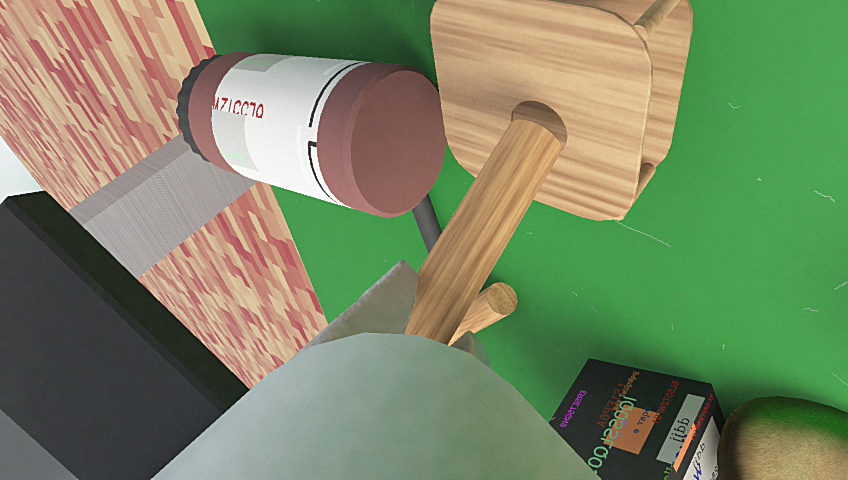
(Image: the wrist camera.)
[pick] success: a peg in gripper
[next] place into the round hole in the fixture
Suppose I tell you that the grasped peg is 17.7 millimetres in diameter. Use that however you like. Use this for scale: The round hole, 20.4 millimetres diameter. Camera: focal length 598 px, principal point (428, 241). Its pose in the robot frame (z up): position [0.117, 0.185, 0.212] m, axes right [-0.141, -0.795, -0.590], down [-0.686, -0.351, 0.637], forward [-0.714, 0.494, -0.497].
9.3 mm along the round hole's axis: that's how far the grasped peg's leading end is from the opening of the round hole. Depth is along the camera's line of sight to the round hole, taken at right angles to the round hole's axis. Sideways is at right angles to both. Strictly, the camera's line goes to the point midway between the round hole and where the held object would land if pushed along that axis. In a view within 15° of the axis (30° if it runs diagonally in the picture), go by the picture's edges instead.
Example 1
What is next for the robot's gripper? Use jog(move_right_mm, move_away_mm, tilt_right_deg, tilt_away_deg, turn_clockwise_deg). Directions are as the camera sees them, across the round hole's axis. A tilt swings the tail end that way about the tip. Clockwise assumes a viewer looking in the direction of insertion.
jog(-1.3, 5.2, -10, -15, 0)

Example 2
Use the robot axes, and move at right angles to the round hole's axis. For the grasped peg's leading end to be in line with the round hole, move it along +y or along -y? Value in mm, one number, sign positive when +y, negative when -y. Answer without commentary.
4

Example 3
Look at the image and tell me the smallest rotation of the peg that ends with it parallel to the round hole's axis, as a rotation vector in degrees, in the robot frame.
[0, 18, 0]

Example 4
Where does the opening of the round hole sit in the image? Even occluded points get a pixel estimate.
(538, 128)

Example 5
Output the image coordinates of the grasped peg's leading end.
(534, 139)

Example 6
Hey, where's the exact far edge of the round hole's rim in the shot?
(523, 145)

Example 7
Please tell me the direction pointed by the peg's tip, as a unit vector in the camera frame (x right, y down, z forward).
[0.51, -0.82, 0.25]

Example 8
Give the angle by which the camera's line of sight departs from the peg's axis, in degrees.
62

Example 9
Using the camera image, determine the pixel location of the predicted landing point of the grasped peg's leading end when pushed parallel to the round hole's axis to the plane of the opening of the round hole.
(549, 122)

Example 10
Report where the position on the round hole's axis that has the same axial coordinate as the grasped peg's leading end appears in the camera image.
(523, 145)

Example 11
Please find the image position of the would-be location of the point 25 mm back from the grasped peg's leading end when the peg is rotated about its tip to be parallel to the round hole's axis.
(490, 188)
